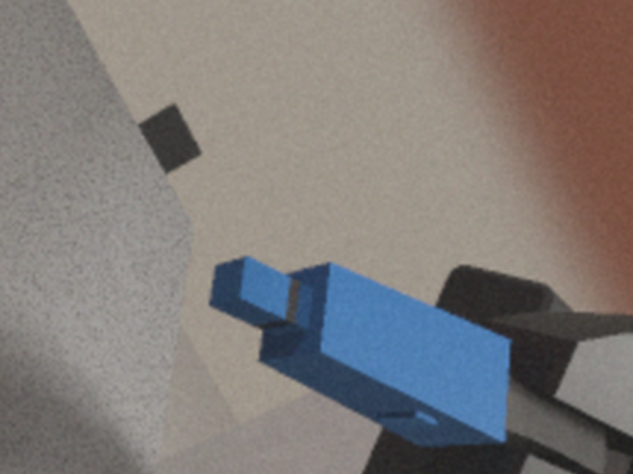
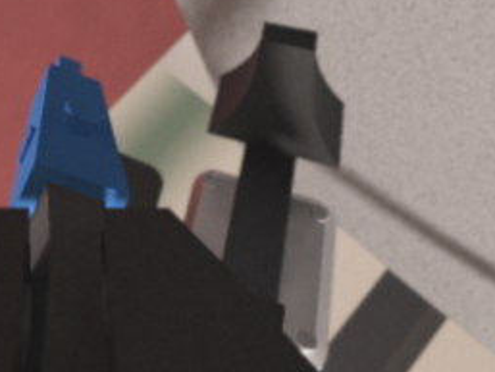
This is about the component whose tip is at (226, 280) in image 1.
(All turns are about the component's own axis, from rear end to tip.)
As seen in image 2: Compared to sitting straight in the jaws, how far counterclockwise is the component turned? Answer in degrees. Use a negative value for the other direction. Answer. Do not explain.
-22
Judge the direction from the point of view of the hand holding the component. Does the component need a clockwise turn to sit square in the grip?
no
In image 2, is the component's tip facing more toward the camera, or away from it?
away
